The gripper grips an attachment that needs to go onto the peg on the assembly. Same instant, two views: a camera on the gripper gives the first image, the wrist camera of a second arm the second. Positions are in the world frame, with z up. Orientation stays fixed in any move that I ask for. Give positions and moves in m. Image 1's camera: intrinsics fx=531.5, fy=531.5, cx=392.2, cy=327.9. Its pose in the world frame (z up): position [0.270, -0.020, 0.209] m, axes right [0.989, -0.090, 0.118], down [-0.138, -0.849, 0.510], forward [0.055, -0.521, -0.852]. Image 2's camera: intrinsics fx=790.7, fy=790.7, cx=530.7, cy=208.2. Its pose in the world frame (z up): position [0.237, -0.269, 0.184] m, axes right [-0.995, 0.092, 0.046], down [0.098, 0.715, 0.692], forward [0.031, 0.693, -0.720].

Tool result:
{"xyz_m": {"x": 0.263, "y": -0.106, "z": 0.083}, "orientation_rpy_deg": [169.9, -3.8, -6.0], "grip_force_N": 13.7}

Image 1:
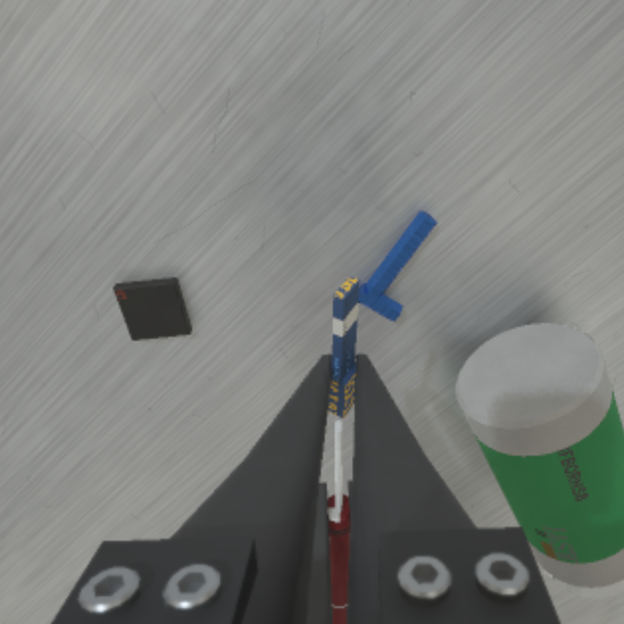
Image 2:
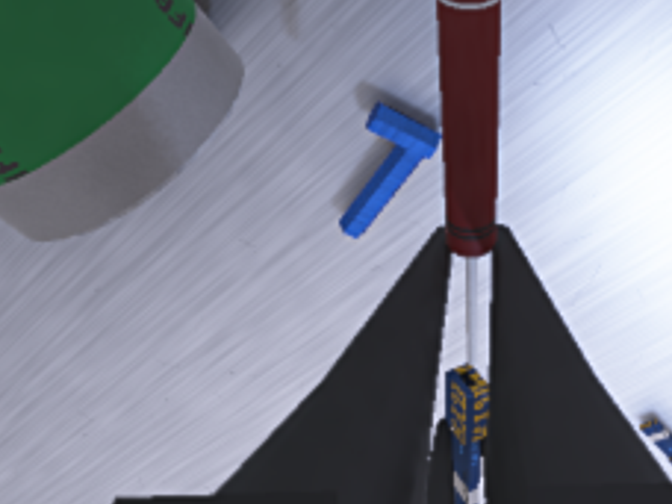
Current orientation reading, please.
[169.9, -3.8, -6.0]
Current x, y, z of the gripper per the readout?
{"x": 0.263, "y": -0.106, "z": 0.083}
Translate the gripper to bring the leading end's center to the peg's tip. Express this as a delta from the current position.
{"x": -0.002, "y": -0.008, "z": 0.000}
